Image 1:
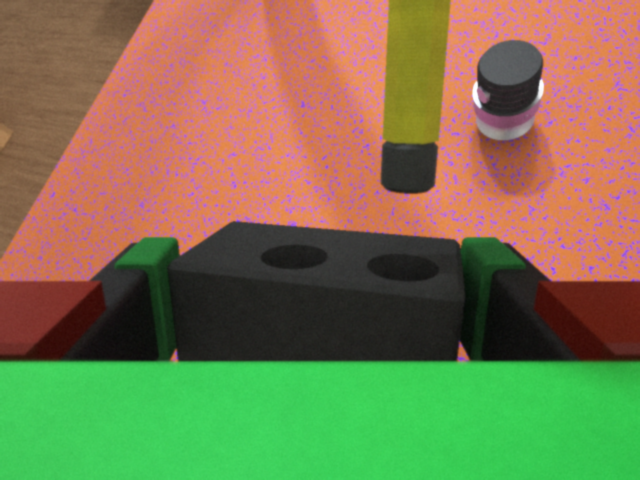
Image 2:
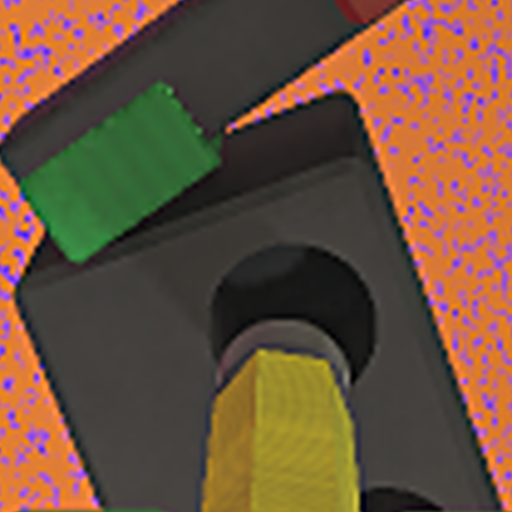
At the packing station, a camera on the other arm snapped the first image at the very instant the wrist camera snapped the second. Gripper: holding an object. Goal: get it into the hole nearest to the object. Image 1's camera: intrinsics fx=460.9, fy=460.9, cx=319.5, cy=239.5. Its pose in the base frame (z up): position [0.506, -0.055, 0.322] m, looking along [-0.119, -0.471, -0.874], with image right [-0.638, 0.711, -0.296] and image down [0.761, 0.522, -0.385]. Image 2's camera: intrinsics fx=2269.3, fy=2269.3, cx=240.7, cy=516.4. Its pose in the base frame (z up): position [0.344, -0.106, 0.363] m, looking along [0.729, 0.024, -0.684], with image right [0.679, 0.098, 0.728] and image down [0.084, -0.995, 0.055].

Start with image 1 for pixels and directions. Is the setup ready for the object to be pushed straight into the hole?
Yes. It's lined up and straight, so push it straight in.
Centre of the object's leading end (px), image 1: (407, 188)
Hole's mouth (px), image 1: (402, 266)
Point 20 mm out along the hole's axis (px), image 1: (409, 169)
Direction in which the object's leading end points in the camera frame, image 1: [0.00, 0.94, 0.33]
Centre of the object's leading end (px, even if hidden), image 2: (283, 381)
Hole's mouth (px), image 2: (292, 327)
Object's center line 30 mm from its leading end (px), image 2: (282, 495)
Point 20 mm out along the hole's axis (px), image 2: (292, 387)
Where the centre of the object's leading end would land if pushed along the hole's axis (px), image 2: (283, 333)
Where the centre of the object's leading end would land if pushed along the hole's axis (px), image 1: (402, 265)

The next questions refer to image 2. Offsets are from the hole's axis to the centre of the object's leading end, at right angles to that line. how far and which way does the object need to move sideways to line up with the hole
1 mm right

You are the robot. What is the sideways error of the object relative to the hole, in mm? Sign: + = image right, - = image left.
-1 mm
